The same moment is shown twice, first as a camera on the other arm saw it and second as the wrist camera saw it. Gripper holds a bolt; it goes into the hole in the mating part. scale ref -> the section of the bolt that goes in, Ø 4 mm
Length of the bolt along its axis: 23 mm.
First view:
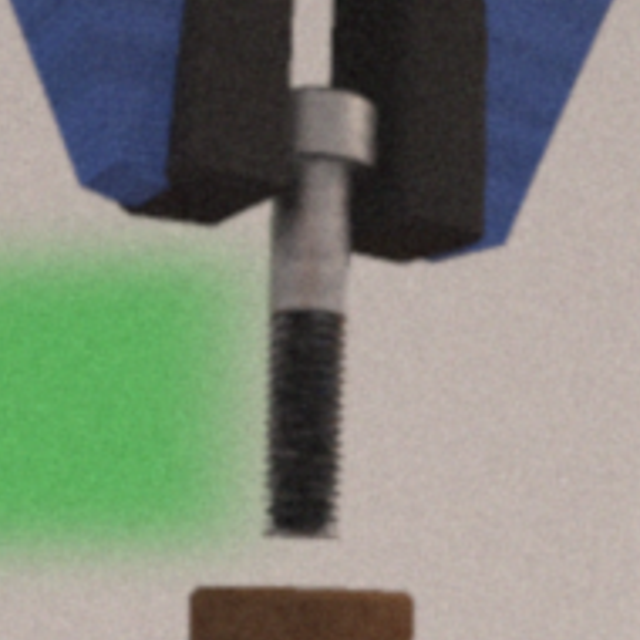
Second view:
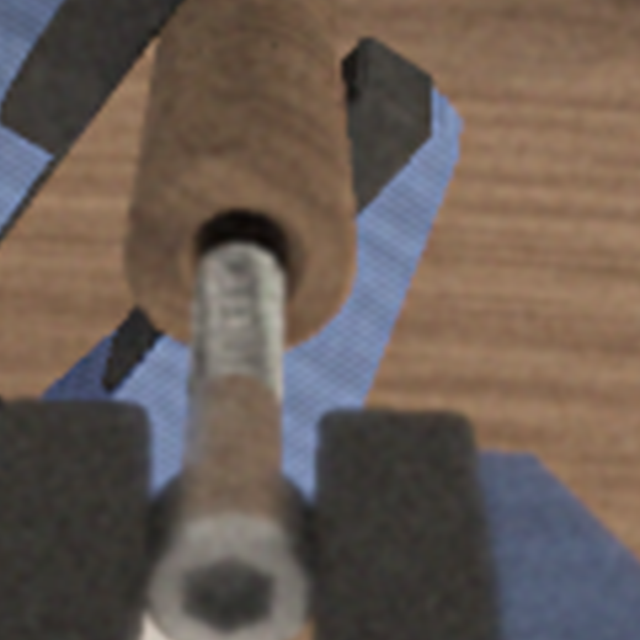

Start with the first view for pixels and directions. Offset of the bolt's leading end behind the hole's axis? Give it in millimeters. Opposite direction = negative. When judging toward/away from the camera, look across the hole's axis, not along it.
0.2
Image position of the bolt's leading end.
(300, 537)
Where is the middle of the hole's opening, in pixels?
(302, 588)
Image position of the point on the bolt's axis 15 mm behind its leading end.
(309, 249)
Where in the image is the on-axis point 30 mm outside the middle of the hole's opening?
(319, 35)
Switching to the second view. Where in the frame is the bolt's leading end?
(238, 281)
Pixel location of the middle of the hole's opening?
(240, 261)
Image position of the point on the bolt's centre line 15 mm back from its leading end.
(232, 464)
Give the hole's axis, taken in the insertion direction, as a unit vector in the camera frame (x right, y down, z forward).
[0.03, -0.58, 0.81]
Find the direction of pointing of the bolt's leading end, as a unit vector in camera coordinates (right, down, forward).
[0.03, -0.58, 0.81]
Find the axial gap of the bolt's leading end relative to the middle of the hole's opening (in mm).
2.5
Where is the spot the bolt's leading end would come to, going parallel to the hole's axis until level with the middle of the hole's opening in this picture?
(239, 256)
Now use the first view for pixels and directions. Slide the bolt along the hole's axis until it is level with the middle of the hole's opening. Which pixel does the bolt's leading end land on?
(299, 587)
